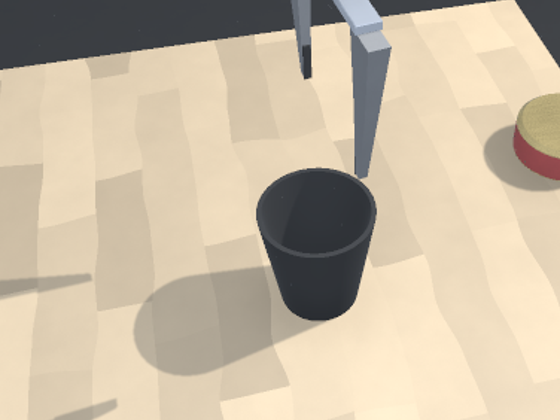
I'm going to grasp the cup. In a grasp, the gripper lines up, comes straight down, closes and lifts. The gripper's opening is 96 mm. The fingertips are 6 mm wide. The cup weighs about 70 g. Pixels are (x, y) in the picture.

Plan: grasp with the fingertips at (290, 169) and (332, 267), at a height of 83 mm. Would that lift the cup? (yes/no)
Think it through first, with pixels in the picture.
Way in: clear.
The fingers overlap it by 7 mm from their tips.
Width at the pads: 82 mm
Once gripped, the pads press on it head-on.
Weight: about 70 g
Center of mass: (318, 254), 7 mm horizontally from the middle of where it's gripped
The pads can hold that.
Answer: yes
